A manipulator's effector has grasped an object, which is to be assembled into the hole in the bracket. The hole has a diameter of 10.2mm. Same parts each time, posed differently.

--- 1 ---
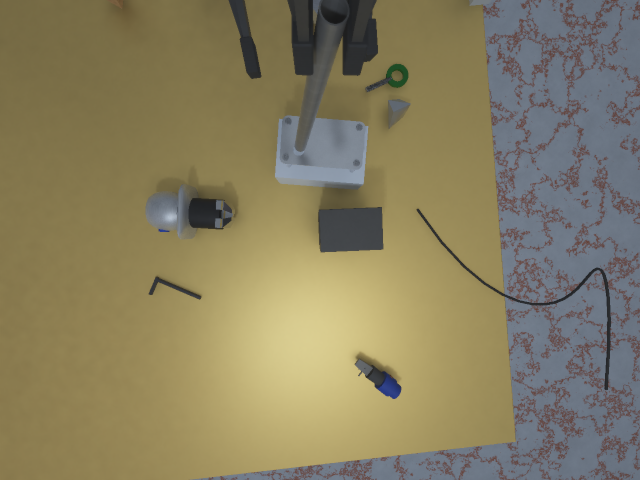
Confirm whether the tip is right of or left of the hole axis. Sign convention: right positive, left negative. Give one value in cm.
0.18
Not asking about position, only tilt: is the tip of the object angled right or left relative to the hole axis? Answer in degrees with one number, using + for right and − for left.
-7
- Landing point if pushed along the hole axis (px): [301, 152]
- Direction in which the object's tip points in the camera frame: [-0.14, -0.05, 0.99]

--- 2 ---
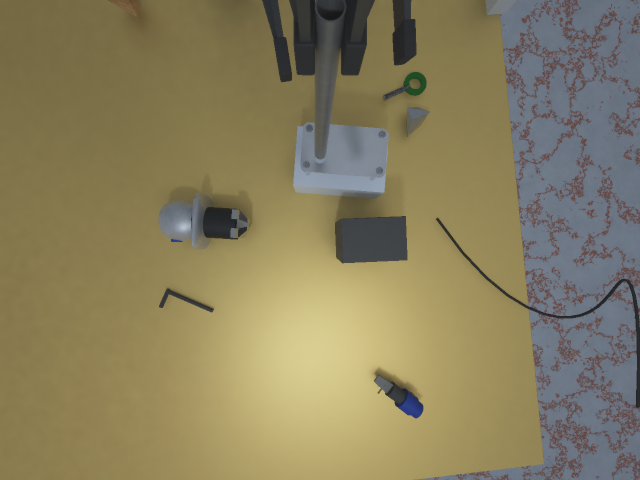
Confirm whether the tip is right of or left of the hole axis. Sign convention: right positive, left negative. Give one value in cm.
0.00
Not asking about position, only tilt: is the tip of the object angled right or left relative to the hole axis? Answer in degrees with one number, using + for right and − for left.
0
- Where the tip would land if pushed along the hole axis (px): [320, 157]
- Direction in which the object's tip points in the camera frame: [-0.02, -0.01, 1.00]

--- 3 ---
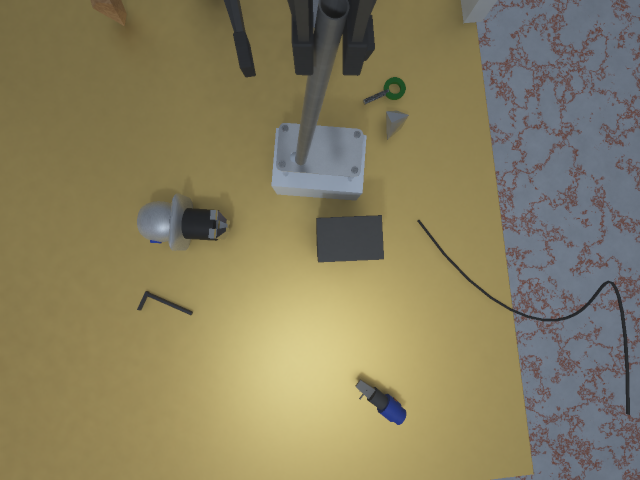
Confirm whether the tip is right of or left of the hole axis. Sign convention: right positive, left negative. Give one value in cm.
0.38
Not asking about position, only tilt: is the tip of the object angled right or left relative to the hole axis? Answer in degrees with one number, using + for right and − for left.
-7
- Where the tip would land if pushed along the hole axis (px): [301, 164]
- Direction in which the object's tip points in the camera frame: [-0.13, 0.03, 0.99]
